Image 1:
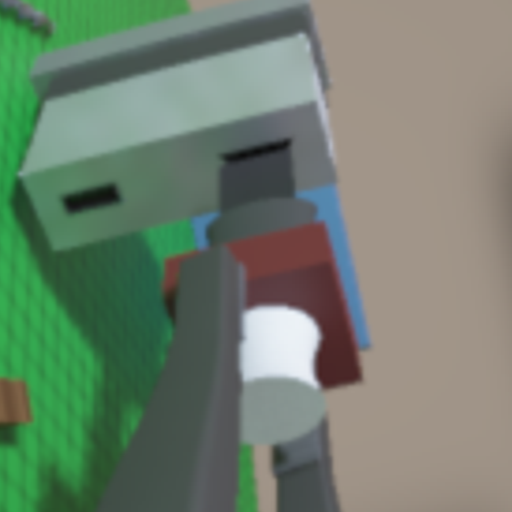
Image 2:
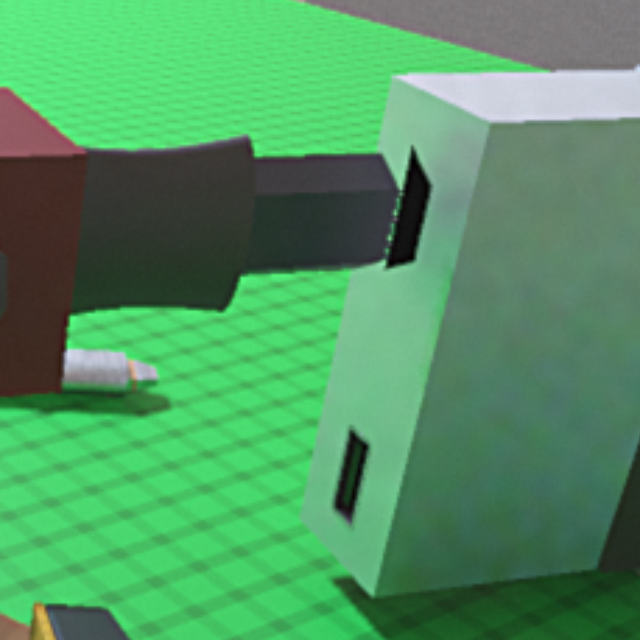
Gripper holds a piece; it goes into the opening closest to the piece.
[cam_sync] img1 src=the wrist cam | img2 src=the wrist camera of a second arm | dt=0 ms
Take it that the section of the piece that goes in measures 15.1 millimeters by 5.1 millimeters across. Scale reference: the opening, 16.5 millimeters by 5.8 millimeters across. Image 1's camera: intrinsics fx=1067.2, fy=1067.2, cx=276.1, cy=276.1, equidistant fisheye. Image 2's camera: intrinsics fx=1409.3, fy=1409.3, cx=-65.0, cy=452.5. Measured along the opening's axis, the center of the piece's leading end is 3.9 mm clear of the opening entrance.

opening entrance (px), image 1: (258, 158)
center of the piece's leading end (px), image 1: (258, 167)
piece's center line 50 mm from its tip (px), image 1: (265, 318)
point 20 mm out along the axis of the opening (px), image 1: (260, 208)
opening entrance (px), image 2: (410, 216)
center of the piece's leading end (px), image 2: (382, 218)
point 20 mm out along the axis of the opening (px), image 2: (262, 223)
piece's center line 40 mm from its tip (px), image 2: (74, 233)
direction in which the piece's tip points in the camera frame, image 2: [0.96, -0.09, 0.26]
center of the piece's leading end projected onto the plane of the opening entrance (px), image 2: (410, 217)
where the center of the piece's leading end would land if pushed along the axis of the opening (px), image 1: (258, 158)
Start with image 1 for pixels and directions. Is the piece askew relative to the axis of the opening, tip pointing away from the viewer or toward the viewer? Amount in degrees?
0°
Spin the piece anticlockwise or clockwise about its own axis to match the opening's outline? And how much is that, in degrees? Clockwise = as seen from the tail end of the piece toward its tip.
0°
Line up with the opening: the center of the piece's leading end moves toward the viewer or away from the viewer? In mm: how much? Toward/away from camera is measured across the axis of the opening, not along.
0.0 mm
